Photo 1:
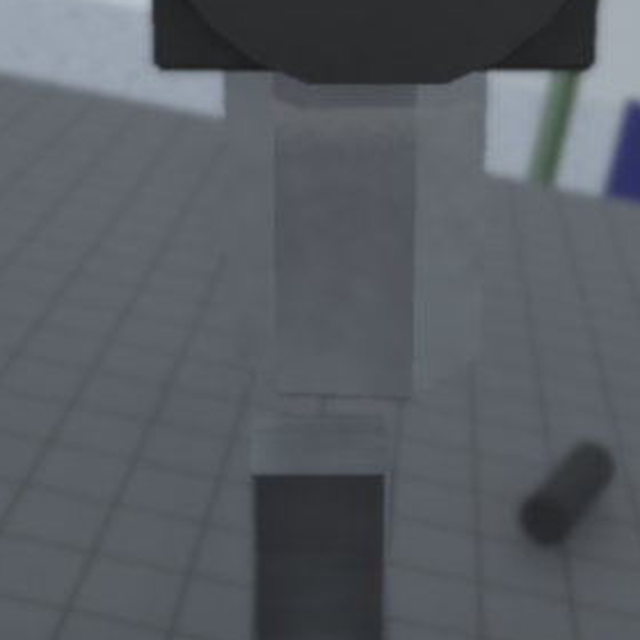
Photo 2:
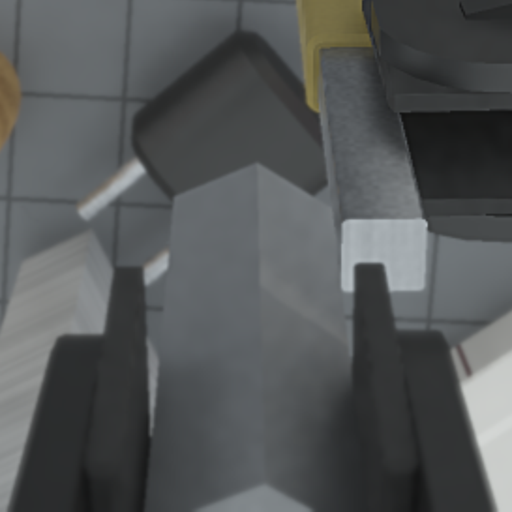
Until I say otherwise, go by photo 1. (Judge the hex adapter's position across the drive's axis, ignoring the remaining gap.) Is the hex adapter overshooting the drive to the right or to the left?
right
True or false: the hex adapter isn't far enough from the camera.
False
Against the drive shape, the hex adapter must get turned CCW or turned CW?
CCW
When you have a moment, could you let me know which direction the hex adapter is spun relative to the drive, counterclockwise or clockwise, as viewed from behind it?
Clockwise
